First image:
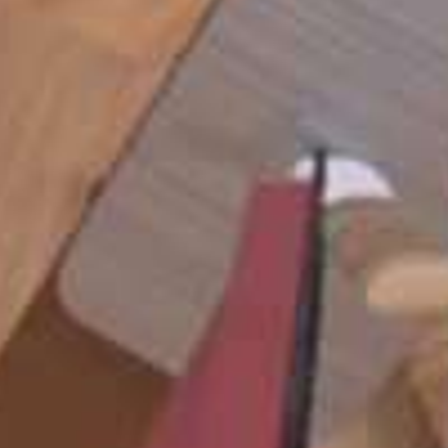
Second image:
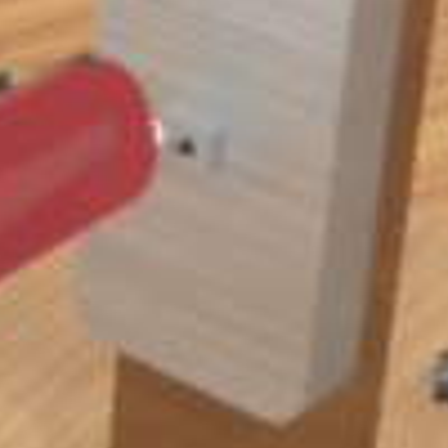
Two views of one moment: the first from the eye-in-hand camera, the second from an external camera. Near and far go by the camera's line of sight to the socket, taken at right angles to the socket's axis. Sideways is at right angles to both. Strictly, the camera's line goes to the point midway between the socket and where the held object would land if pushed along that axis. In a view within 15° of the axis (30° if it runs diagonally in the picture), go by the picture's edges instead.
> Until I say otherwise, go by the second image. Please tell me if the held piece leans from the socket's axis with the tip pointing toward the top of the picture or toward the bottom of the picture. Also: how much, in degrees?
Hard to tell from this view: probably between 4 deg up and 46 deg down. I'd look again from closer, or from another side.
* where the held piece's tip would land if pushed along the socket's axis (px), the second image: (173, 139)
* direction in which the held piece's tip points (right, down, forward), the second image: [0.46, 0.04, 0.89]
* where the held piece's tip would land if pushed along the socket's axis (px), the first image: (312, 158)
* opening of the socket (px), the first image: (321, 167)
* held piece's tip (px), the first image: (311, 162)
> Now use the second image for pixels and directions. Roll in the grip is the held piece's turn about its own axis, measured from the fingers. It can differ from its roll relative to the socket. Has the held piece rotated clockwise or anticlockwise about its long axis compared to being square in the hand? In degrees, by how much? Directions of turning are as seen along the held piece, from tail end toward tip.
Hard to tell from this view: somewhere between 14 deg clockwise and 19 deg anticlockwise. A closer look or another angle would help.
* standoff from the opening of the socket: 0.8 mm
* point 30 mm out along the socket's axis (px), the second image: (23, 227)
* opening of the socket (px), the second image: (181, 145)
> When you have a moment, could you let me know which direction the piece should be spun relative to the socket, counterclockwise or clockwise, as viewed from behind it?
Clockwise
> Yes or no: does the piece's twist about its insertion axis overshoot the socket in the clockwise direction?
No
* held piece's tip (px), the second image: (169, 141)
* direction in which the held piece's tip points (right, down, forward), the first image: [-0.10, -0.20, 0.97]
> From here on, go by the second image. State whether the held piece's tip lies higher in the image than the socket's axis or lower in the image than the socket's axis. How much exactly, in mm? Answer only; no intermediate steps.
1.1 mm higher
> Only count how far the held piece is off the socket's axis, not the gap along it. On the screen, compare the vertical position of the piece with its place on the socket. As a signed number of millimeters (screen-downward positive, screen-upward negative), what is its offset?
-1.1 mm
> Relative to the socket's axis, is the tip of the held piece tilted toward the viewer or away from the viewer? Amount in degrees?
Hard to tell from this view: probably between 7 deg away and 54 deg away. I'd look again from closer, or from another side.
